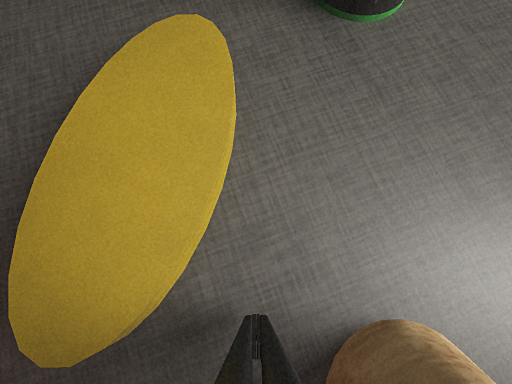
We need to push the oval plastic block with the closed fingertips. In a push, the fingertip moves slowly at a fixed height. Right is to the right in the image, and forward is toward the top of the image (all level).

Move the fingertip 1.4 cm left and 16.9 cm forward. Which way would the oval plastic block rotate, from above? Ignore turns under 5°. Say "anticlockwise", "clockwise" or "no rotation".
no rotation

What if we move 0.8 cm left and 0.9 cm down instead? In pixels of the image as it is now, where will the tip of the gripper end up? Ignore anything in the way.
(239, 316)
